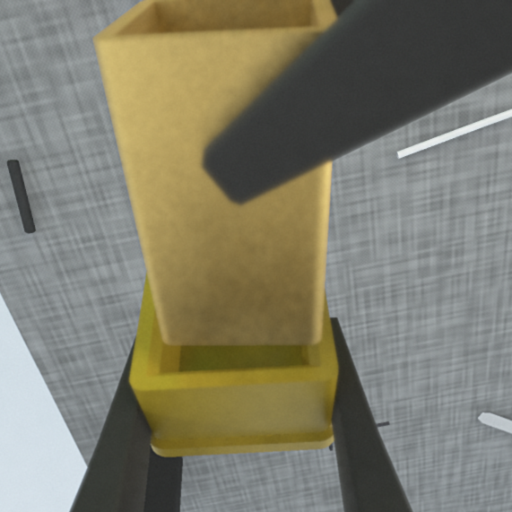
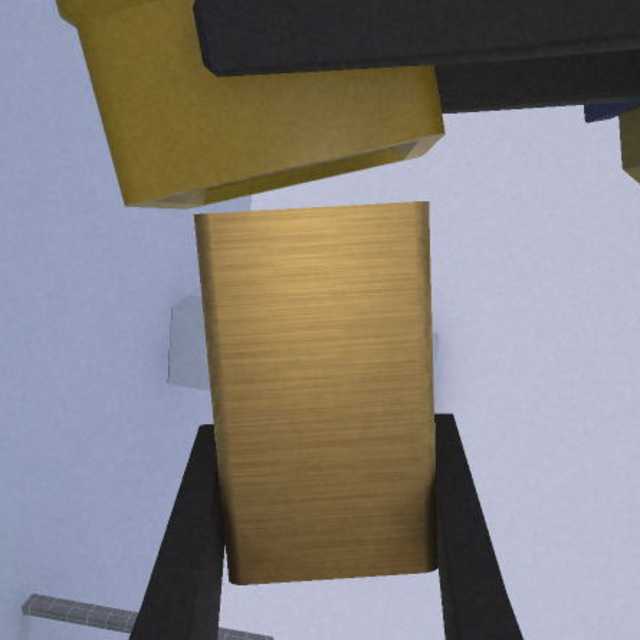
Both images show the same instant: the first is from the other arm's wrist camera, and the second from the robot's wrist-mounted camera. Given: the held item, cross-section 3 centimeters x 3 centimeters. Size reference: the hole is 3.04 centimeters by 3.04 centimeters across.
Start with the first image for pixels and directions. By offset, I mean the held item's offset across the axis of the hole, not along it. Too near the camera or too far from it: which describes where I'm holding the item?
Too near the camera.

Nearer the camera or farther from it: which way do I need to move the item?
Farther from it.

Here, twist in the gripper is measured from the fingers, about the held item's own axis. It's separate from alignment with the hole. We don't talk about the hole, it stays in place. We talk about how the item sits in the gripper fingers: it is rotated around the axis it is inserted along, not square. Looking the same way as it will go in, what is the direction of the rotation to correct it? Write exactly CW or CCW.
CCW

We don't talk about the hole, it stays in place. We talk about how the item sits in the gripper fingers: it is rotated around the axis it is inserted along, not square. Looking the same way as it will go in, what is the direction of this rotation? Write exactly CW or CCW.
CW

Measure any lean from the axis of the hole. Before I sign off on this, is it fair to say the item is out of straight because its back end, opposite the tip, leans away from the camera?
Yes

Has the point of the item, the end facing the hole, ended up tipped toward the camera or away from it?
Toward the camera

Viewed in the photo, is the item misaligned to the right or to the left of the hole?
Right

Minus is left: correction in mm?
-2.8 mm

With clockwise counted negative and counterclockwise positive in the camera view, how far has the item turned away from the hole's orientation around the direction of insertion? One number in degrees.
-4°

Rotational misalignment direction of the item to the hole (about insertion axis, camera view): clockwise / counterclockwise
clockwise

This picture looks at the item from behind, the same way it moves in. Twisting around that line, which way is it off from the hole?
Clockwise.
